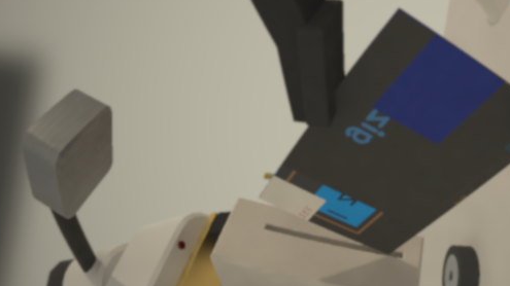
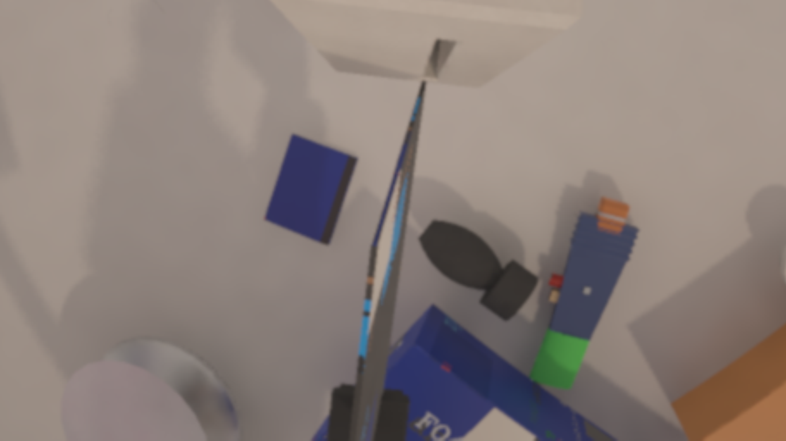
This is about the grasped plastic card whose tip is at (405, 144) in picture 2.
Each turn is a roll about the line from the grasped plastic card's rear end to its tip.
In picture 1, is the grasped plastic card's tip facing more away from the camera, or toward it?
away
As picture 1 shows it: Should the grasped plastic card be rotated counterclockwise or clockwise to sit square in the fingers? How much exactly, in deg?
5° clockwise
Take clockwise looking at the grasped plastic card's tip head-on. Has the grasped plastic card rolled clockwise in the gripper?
yes
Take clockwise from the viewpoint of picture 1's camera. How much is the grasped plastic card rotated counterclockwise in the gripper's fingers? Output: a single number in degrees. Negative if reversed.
+5
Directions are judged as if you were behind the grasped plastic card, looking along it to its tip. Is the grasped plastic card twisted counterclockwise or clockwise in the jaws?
counterclockwise
